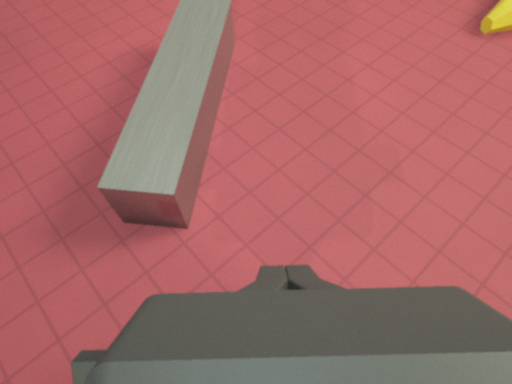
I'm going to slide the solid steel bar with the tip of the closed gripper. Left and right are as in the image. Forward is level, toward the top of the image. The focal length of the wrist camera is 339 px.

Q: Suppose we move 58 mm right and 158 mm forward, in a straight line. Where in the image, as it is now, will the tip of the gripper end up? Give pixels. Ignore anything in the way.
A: [362, 46]

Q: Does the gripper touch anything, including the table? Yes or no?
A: No

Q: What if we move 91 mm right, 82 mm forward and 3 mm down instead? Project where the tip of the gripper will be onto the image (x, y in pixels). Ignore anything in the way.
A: [447, 136]
